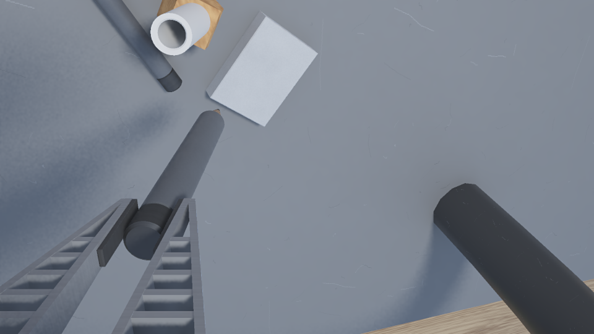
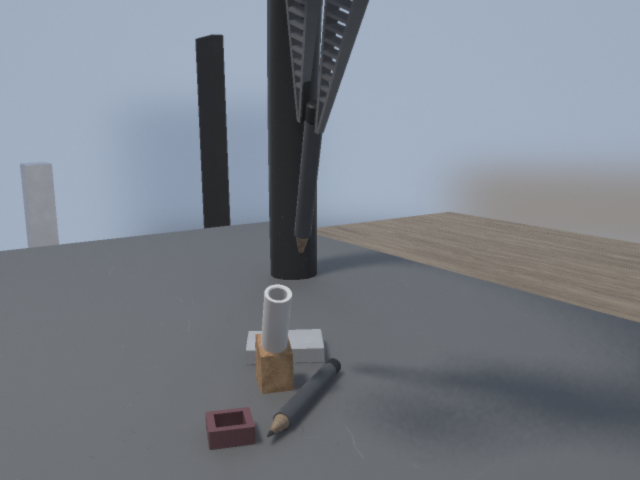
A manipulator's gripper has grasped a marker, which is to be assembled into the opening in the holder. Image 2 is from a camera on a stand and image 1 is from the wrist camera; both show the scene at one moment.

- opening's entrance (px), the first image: (171, 34)
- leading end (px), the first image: (218, 110)
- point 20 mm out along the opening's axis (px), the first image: (159, 41)
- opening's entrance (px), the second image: (278, 293)
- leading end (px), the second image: (300, 256)
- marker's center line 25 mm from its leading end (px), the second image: (303, 229)
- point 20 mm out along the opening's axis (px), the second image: (280, 270)
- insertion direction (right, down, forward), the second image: [-0.10, 0.81, 0.58]
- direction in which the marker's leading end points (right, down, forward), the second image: [-0.10, 0.81, 0.58]
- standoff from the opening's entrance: 4 mm
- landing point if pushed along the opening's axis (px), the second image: (299, 261)
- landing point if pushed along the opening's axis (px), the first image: (219, 107)
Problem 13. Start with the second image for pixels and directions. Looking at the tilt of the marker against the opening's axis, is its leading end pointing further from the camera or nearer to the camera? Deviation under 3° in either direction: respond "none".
none
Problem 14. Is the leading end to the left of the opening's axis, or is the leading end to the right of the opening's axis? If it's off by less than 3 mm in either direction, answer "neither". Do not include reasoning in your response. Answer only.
right
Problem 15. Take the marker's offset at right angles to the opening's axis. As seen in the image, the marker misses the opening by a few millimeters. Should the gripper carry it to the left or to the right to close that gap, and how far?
To the left, 13 mm
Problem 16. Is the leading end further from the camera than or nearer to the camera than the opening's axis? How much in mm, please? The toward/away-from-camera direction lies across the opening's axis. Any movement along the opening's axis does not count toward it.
further, 38 mm
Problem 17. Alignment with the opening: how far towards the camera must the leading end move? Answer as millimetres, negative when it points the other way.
38
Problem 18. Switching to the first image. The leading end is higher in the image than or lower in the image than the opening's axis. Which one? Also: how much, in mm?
lower, 35 mm
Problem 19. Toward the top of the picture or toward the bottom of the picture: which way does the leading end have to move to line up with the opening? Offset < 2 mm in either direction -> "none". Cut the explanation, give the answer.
up
